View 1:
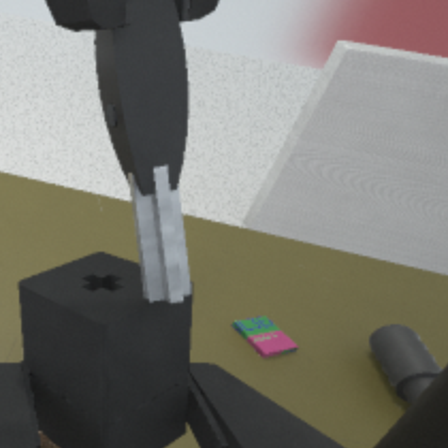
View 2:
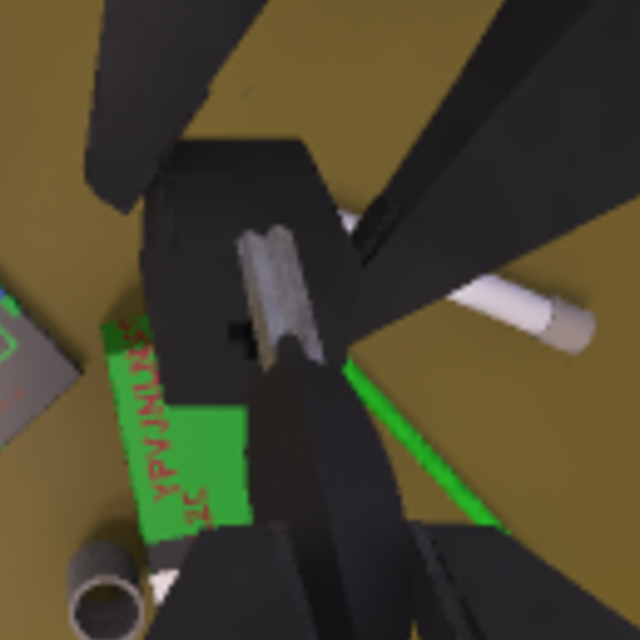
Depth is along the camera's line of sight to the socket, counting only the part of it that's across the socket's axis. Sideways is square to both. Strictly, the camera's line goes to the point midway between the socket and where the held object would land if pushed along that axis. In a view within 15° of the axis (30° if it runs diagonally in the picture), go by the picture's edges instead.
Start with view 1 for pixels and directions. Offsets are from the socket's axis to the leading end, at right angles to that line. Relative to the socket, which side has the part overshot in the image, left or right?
Right
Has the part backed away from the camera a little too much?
No
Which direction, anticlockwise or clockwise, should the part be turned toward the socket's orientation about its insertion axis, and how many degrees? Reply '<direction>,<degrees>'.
anticlockwise,29.1
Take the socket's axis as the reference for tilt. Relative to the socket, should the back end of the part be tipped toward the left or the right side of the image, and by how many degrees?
Toward the right side, 7.4 degrees
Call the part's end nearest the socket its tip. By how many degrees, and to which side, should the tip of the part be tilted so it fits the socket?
7.4° to the left
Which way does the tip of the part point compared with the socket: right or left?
Right
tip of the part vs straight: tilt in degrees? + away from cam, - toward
-7.2°
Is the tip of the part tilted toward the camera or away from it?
toward
